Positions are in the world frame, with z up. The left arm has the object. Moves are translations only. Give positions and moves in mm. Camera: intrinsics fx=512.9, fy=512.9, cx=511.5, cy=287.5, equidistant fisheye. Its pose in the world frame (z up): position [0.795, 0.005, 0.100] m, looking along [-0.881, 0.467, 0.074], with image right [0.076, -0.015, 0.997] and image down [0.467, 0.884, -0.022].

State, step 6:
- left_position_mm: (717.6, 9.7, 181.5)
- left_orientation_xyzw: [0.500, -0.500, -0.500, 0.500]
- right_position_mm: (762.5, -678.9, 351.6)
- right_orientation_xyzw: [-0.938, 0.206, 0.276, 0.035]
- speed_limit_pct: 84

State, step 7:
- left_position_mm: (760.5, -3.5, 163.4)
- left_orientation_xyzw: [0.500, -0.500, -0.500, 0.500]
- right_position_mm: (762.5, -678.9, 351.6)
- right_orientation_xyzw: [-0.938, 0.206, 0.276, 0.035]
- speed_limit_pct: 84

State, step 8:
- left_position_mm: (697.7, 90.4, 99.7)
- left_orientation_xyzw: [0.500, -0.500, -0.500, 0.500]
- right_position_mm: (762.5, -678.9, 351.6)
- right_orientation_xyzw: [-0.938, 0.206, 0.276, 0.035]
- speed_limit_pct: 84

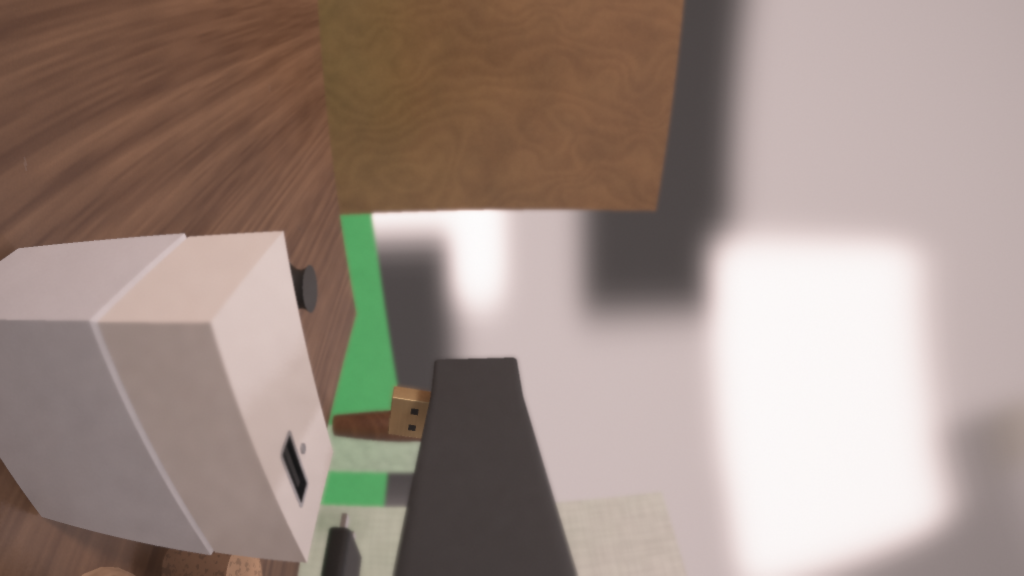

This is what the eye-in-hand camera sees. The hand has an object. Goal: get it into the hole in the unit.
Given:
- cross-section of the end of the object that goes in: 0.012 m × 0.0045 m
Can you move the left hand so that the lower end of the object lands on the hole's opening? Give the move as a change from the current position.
(36.1, -17.8, -10.3)
